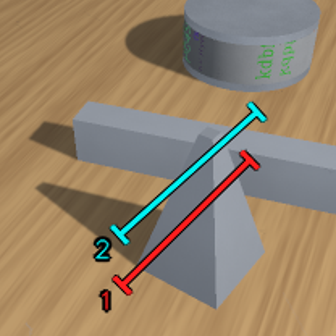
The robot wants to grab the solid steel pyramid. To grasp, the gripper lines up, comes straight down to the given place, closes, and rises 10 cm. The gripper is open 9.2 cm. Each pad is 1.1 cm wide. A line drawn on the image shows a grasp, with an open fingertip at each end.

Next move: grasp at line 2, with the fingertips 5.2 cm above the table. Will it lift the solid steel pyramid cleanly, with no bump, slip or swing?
Yes.
